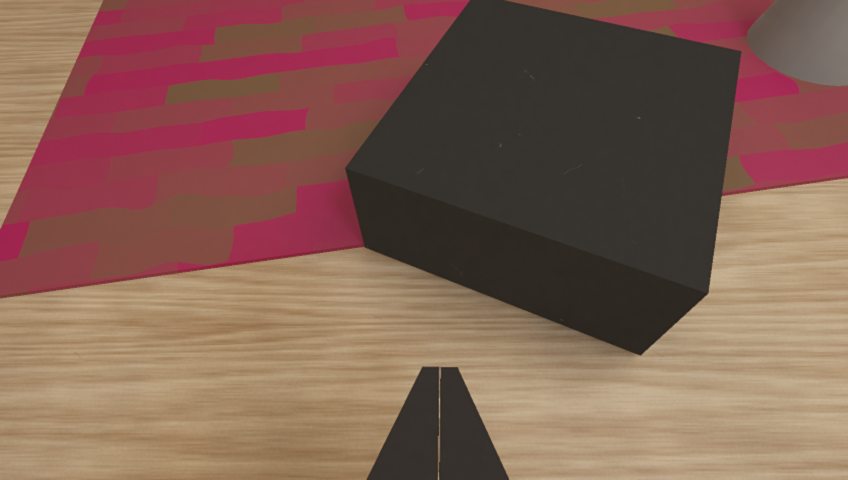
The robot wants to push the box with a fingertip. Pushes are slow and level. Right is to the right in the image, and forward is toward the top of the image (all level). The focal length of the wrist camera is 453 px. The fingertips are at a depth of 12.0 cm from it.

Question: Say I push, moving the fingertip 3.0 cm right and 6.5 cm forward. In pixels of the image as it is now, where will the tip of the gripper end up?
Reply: [522, 197]

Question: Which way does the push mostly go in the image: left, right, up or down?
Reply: up

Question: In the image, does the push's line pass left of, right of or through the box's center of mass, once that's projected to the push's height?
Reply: Through it

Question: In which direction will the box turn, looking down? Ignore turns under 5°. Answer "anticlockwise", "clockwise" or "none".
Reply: none

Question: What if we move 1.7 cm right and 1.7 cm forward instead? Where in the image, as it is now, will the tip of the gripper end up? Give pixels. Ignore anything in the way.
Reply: [497, 328]

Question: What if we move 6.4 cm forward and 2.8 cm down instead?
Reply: [436, 244]
